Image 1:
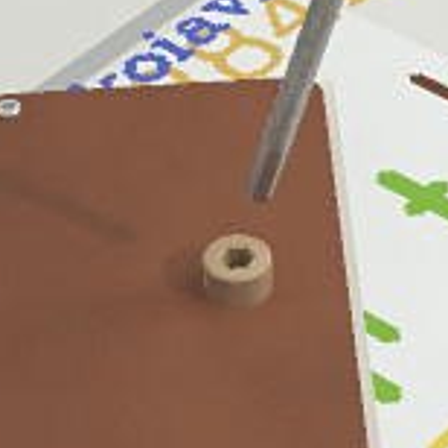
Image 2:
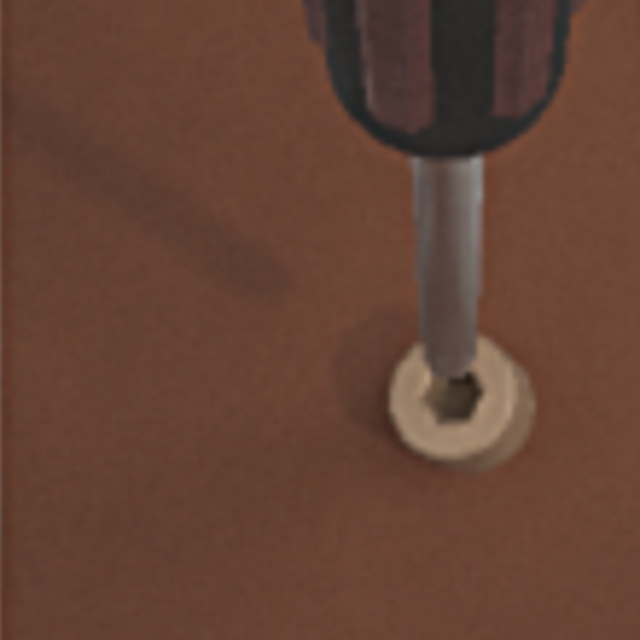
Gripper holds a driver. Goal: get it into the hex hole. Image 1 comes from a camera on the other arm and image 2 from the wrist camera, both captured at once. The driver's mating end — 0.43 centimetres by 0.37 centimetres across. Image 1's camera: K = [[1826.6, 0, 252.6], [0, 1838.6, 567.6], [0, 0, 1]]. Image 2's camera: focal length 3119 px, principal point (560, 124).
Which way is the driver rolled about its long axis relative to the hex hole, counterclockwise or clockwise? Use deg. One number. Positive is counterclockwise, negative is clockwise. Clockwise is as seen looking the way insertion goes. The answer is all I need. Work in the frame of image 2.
-2
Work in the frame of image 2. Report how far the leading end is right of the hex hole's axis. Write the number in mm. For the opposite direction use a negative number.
3.6
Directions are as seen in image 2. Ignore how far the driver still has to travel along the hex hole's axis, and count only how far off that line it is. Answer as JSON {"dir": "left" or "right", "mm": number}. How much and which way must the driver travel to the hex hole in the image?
{"dir": "left", "mm": 3.6}
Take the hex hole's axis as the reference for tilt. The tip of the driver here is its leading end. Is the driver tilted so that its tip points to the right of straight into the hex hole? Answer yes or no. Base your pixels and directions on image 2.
no
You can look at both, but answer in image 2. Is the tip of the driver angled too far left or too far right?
Too far left
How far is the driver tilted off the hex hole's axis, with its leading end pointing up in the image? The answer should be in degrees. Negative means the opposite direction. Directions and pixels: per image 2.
1
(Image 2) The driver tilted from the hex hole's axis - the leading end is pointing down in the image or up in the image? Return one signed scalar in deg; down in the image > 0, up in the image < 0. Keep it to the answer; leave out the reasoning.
-1
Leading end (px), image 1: (257, 194)
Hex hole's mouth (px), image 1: (236, 256)
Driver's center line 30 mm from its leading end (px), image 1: (315, 32)
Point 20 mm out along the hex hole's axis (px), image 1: (231, 153)
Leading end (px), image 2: (449, 356)
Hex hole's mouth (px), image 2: (450, 394)
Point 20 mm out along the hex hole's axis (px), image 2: (371, 340)
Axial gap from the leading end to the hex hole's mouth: 11.8 mm
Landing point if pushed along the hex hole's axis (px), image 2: (492, 387)
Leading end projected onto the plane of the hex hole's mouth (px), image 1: (259, 254)
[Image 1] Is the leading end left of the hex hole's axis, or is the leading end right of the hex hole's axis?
Right
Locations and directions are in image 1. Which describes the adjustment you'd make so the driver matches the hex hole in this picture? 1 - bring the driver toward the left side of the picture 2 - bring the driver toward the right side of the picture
1
